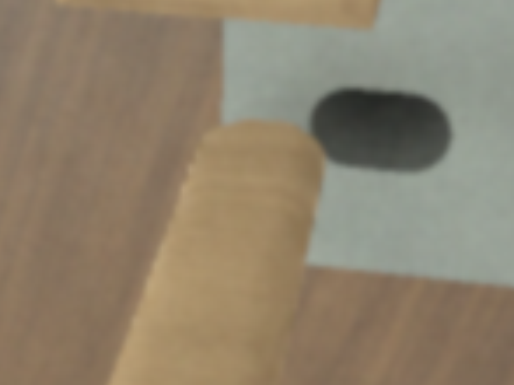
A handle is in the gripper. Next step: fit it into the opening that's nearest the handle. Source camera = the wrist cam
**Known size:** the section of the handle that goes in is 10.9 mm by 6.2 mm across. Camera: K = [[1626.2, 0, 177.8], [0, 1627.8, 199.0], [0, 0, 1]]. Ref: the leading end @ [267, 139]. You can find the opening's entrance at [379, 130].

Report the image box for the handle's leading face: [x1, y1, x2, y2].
[230, 119, 304, 160]
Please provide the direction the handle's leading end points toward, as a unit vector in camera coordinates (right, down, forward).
[0.17, -0.47, 0.87]
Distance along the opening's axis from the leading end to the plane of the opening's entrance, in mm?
4.4 mm
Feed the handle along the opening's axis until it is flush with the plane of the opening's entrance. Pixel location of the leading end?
[275, 118]
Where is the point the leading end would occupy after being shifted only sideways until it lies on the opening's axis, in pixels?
[374, 153]
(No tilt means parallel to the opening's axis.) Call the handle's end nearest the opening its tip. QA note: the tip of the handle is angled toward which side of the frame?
Left
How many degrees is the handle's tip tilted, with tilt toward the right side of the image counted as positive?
-2.1°
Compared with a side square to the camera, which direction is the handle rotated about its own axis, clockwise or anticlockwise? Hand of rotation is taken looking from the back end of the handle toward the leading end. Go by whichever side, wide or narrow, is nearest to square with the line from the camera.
Anticlockwise
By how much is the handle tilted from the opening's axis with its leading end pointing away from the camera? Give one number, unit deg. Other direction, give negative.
+0.5
